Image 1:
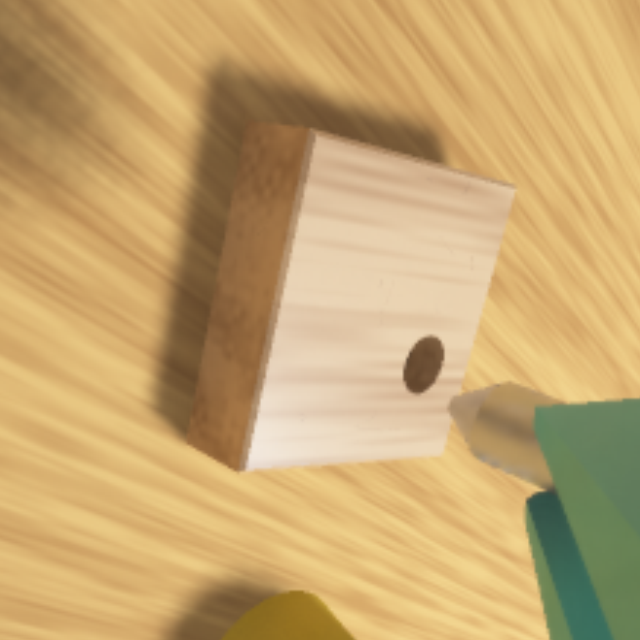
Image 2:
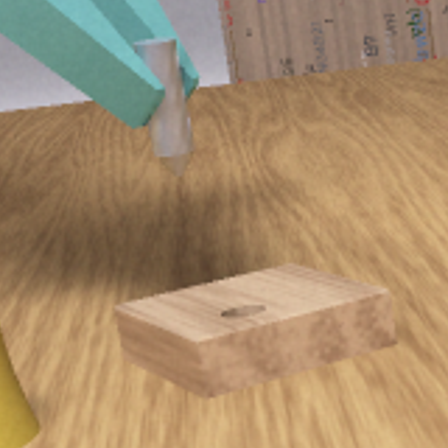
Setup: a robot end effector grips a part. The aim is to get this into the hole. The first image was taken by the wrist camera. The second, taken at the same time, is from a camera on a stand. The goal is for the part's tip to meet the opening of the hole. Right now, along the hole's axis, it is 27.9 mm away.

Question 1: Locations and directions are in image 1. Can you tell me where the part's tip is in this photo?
x=453, y=403
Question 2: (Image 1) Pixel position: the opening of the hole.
x=424, y=364
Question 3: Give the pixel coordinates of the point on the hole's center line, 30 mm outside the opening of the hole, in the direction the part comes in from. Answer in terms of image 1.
x=592, y=423
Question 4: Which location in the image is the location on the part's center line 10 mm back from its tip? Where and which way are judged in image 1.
x=529, y=435
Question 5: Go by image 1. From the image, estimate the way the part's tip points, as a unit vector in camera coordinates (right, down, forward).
[-0.66, -0.37, 0.66]
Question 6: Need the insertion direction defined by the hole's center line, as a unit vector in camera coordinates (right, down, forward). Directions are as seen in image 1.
[-0.62, -0.34, 0.71]
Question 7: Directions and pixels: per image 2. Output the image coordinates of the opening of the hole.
x=243, y=311
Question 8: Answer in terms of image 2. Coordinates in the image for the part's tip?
x=179, y=175
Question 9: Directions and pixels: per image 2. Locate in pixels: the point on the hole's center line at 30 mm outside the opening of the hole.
x=222, y=178
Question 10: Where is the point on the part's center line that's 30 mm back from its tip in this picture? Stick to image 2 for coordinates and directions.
x=155, y=48
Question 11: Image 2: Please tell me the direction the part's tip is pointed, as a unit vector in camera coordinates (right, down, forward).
[0.10, 0.94, 0.33]
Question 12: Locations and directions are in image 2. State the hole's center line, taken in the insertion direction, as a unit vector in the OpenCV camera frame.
[0.10, 0.96, 0.26]
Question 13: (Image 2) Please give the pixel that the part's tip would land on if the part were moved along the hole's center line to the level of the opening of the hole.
x=198, y=289
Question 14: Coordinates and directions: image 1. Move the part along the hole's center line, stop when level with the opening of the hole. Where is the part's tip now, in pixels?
x=293, y=343
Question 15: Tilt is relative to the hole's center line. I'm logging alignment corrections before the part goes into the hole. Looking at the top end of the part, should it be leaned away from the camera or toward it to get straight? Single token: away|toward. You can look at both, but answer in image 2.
away
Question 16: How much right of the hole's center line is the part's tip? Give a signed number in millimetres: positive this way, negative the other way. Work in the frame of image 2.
-9.3
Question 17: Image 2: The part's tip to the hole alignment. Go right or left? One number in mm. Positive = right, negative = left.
9.3
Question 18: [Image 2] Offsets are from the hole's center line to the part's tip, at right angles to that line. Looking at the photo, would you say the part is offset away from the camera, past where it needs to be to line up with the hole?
Yes
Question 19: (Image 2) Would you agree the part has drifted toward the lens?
No
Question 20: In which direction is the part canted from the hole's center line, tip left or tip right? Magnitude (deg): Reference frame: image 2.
Right, 1.0°
